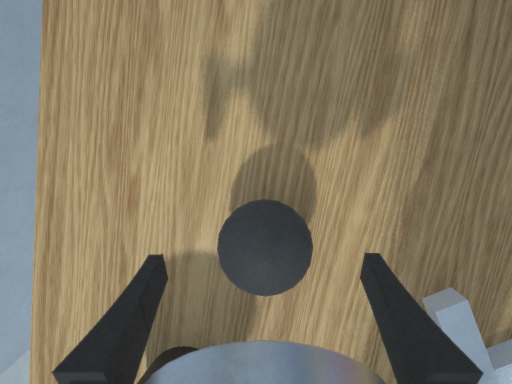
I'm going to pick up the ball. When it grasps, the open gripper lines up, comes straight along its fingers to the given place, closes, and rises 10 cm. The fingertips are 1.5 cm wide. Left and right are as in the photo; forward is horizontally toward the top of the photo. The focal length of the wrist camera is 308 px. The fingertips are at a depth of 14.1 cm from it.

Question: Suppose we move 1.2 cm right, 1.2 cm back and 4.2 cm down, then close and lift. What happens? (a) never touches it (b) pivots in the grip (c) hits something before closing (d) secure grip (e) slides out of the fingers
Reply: d
